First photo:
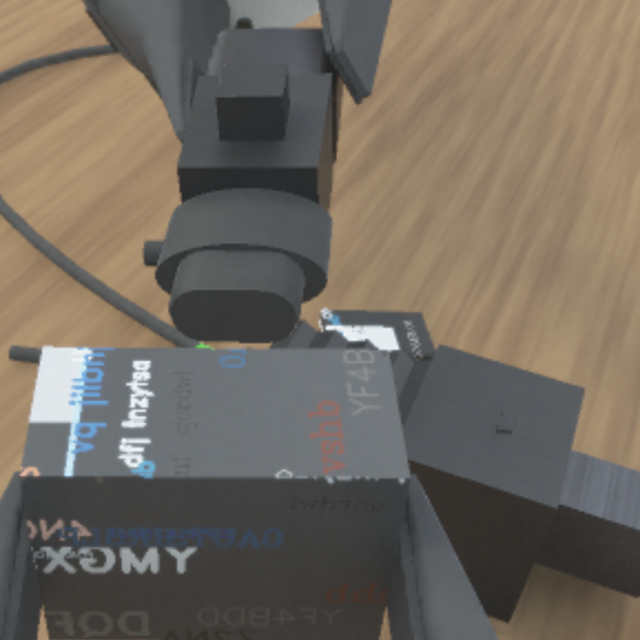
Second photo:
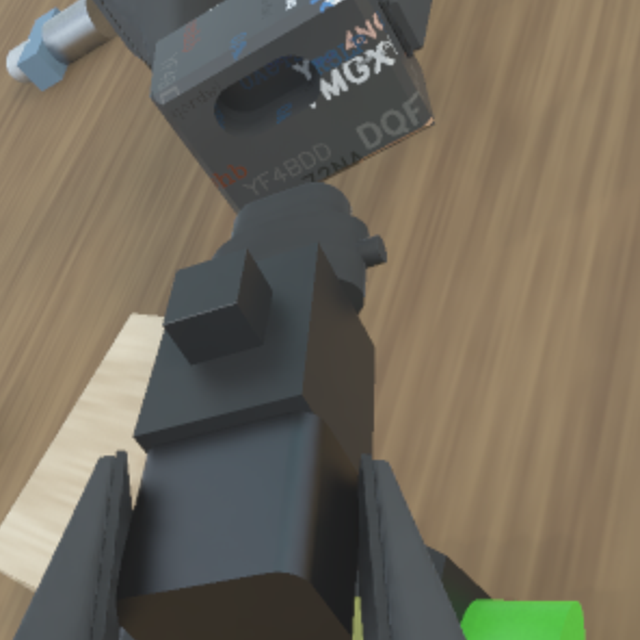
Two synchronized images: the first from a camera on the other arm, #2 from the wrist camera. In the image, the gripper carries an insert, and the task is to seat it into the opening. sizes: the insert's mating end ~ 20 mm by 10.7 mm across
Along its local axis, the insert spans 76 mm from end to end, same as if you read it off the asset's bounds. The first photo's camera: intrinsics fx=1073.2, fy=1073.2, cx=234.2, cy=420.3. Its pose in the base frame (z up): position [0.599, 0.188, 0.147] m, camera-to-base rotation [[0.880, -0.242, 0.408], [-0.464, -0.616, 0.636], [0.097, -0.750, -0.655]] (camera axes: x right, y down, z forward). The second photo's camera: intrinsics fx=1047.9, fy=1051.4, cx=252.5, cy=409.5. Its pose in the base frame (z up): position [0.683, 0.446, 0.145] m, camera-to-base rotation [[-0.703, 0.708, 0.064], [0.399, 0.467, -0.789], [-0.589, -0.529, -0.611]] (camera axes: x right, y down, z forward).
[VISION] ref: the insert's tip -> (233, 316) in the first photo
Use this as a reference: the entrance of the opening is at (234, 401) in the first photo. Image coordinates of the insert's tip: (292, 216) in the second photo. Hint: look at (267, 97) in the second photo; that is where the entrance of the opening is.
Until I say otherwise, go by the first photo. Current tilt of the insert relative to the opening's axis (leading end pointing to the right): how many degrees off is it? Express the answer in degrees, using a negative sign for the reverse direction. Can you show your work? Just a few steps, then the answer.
Leading end at (233, 316)
50 mm back along its center line: (266, 140)
If it were straight, that would be at (231, 145)
The difference has a component of 35.2 px to the right
At about 5.49 px/mm, that's 35.2 / 5.49 = 6.4 mm
Its tail end leans asin(6.4 / 50) = 7° that way, so its leading end points to the left
So: -7
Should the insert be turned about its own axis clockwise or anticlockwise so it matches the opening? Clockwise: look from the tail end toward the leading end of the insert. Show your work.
Across its leading end, its midline runs from (171, 315) to (295, 318)
Matched to the opening, that would run from (171, 311) to (295, 322)
So it's rolled about 5° clockwise
So: Anticlockwise
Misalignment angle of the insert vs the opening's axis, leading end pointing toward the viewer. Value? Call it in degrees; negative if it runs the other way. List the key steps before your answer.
Leading end at (233, 316)
50 mm back along its center line: (266, 140)
If it were straight, that would be at (231, 145)
The difference has a component of 6.0 px toward the viewer
At about 4.93 px/mm, that's 6.0 / 4.93 = 1.2 mm
Its tail end leans asin(1.2 / 50) = 1° that way, so its leading end points away from the viewer
So: -1
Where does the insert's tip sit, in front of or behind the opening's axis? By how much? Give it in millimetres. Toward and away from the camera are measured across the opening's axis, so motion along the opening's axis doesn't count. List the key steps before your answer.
The first photo: leading end at (233, 316), opening at (234, 401)
The second photo: leading end at (292, 216), opening at (267, 97)
Let g be the gap along the axis, d the offset away from the first photo's camera, and s the offset to the right in the first photo
s ≈ 0.0 mm
In the first photo it looks 12.6 mm out along the axis: 0.68 g - 0.73 d = 12.6
In the second photo it looks 18.6 mm out along the axis: 0.48 g + 0.78 d + 0.41 s = 18.6
Solving: g = 26.6 mm, d = 7.5 mm
So: Behind, 7.5 mm
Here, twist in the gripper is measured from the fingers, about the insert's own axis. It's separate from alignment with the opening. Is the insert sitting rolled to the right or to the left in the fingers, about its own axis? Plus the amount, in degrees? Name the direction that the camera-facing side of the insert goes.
Right, 27°
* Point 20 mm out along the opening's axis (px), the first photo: (233, 303)
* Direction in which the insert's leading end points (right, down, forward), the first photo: [-0.12, 0.71, -0.69]
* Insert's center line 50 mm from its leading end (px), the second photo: (257, 451)
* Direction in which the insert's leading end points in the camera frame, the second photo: [0.12, -0.73, 0.67]
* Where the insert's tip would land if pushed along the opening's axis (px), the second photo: (287, 131)
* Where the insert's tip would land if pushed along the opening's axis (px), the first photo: (234, 443)
